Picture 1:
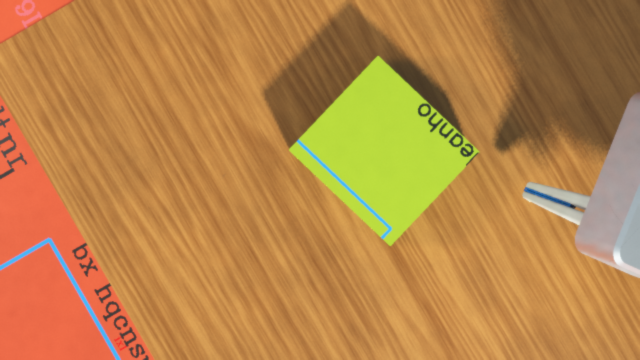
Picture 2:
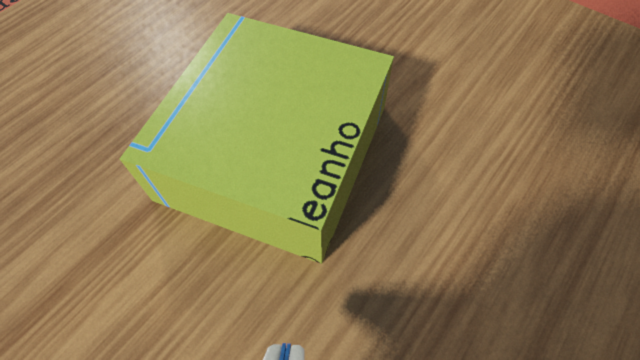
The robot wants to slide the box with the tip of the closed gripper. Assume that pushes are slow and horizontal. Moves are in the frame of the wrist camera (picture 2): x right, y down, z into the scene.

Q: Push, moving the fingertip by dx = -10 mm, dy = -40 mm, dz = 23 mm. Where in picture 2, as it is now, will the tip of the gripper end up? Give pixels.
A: (258, 184)

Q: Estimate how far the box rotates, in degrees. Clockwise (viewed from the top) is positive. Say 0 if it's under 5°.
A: 0

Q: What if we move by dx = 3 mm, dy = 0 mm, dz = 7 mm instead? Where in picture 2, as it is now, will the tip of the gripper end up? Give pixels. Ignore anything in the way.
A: (299, 340)

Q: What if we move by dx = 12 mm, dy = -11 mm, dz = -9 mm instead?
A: (338, 319)
